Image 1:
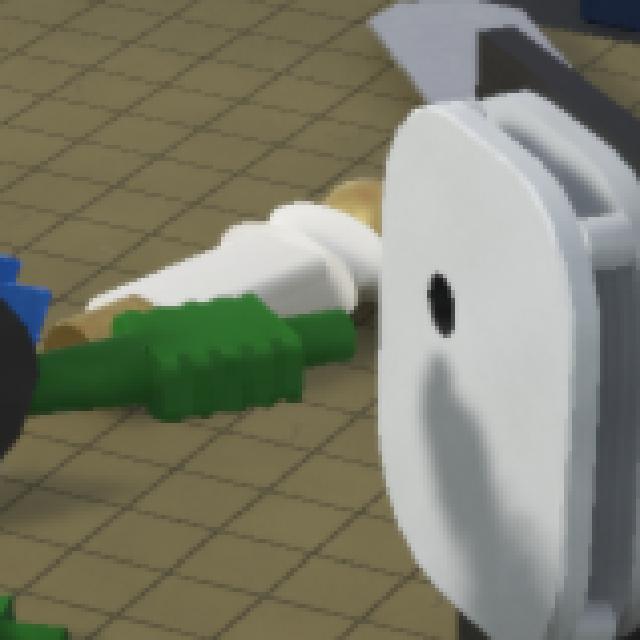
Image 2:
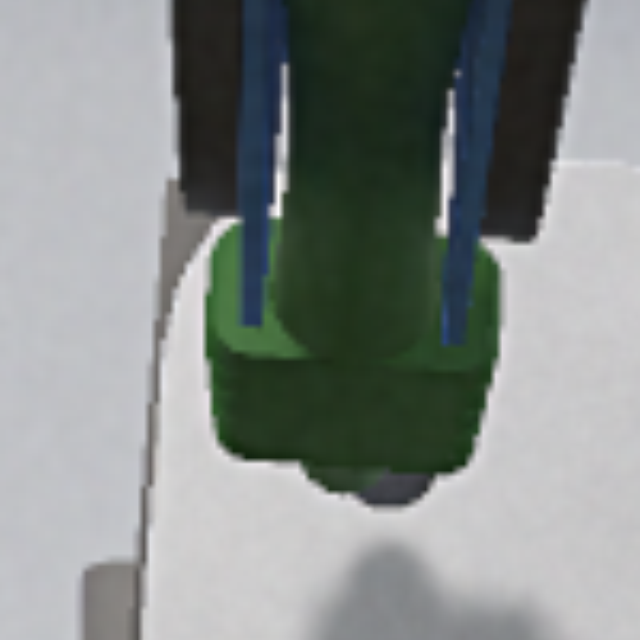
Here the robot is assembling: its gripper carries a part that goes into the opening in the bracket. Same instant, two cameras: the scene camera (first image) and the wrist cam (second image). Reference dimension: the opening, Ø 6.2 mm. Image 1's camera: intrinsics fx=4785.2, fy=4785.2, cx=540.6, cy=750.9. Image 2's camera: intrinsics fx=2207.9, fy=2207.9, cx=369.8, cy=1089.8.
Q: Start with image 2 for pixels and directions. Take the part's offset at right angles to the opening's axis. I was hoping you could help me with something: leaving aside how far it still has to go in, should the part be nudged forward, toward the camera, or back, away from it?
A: back
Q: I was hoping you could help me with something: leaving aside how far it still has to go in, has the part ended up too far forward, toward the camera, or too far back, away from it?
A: forward
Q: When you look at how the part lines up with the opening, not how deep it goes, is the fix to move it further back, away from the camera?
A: Yes
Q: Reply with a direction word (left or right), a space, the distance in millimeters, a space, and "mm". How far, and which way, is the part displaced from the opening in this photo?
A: left 2.7 mm
